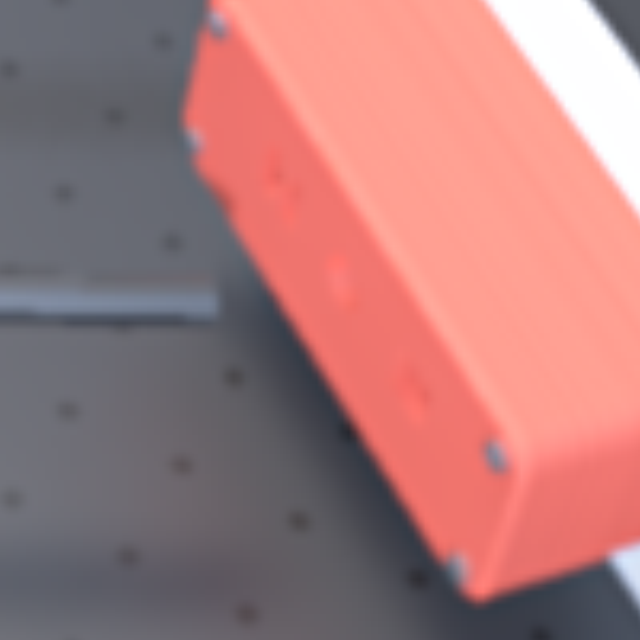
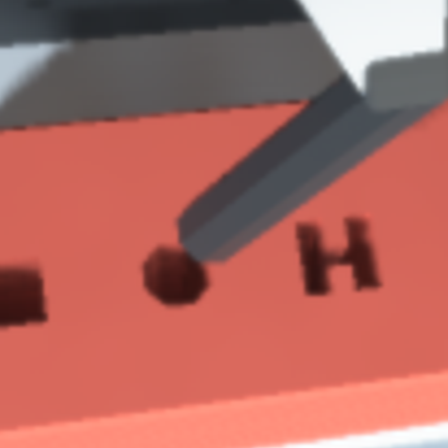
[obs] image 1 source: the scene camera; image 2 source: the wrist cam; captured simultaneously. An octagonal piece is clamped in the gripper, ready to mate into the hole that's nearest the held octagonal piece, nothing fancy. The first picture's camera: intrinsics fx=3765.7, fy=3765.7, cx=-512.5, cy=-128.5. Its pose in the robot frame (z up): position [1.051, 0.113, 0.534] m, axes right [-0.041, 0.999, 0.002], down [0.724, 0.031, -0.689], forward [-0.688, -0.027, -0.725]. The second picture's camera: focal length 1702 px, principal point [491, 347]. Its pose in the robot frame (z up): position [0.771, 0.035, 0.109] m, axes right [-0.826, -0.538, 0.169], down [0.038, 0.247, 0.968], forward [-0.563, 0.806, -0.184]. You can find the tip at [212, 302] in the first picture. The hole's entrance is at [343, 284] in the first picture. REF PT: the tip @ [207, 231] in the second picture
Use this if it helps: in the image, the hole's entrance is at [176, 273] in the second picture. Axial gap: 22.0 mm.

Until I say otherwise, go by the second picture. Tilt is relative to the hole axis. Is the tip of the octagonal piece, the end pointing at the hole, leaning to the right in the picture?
No
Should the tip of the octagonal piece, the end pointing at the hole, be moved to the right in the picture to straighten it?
Yes
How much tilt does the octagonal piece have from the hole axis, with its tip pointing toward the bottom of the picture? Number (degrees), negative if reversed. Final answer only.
4
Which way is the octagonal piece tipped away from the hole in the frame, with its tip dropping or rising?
dropping
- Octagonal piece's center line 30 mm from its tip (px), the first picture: [23, 298]
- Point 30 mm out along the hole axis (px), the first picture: [175, 335]
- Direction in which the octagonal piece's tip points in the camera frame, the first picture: [1.00, 0.02, -0.02]
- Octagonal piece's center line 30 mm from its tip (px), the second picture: [318, 144]
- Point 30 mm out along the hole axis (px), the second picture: [180, 206]
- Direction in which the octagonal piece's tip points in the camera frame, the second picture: [-0.53, 0.25, 0.81]
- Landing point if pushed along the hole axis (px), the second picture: [202, 278]
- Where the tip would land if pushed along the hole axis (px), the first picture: [335, 265]
